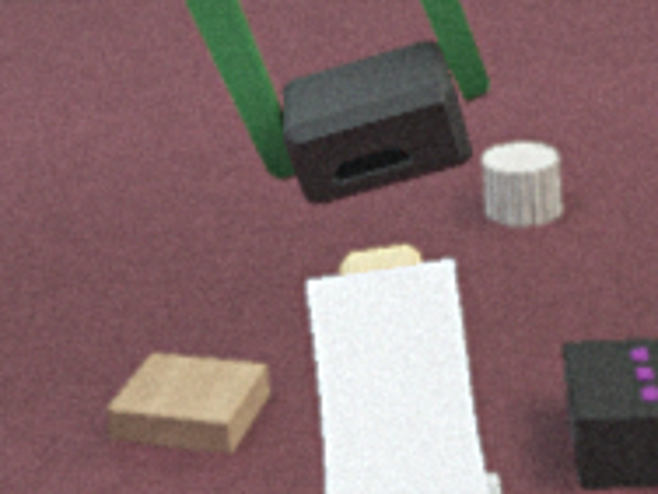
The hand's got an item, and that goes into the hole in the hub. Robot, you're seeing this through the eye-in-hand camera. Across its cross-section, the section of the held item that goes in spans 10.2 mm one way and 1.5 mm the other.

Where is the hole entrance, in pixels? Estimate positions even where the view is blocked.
(370, 164)
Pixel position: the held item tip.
(379, 254)
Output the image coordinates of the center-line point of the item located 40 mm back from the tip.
(405, 461)
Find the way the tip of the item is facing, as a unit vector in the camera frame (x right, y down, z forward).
[0.02, -0.29, 0.96]
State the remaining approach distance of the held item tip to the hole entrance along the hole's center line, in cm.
2.90 cm
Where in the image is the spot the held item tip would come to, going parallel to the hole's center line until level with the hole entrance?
(365, 146)
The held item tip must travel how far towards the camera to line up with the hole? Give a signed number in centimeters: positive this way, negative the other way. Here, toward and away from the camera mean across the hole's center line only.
-0.30
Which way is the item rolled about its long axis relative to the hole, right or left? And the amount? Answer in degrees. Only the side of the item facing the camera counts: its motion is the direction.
Right, 8.1°
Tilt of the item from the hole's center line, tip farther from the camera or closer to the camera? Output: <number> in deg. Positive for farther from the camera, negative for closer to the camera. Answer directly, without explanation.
1.0
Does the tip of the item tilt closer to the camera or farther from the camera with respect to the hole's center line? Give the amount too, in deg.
Farther, 1.0°
